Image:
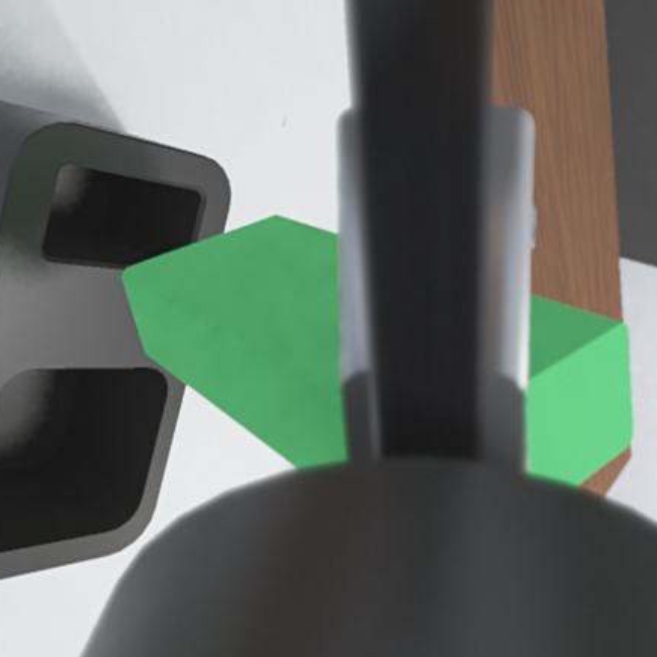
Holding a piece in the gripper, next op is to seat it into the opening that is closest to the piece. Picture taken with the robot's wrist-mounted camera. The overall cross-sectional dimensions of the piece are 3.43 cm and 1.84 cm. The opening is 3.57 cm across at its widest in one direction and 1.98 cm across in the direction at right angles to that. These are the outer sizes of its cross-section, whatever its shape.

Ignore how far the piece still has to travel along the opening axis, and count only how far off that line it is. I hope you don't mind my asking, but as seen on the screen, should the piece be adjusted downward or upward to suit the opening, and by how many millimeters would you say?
Upward, 4.5 mm
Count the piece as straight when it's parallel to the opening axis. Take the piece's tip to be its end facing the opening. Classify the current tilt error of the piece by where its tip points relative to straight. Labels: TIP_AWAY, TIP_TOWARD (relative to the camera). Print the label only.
TIP_AWAY
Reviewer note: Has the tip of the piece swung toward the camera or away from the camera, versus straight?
The tip has swung 12° away from the camera.
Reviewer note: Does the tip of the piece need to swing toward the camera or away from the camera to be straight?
The tip needs to swing 12° toward the camera.
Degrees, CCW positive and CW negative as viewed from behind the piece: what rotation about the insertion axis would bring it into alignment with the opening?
-29°
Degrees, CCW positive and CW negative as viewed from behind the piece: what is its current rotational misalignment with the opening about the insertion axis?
29°
